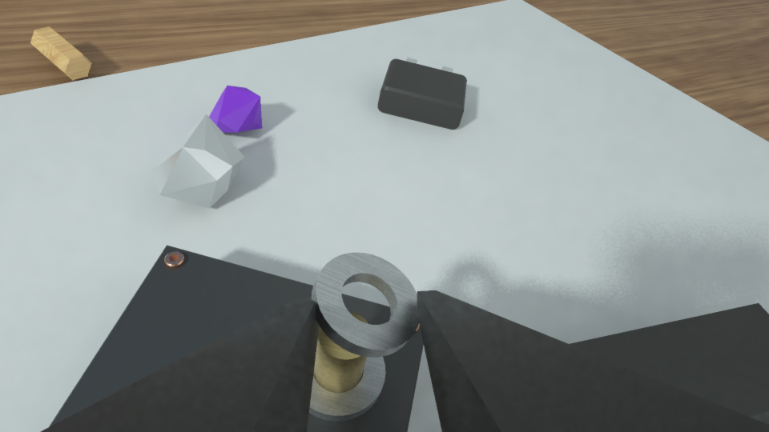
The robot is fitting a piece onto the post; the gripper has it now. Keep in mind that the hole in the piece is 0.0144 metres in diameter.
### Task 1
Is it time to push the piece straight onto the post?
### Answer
No. Tilt the piece's back end 13° left and 3° to the near side, pivoting on its leading end. Move the piece 2.9 mm left and 3.2 mm to the near side. Then slide it straight on.
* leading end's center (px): (363, 306)
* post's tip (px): (345, 334)
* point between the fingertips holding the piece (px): (368, 305)
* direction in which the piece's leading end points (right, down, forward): [-0.38, 0.62, 0.68]
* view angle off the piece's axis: 38°
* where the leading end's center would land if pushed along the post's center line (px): (359, 326)
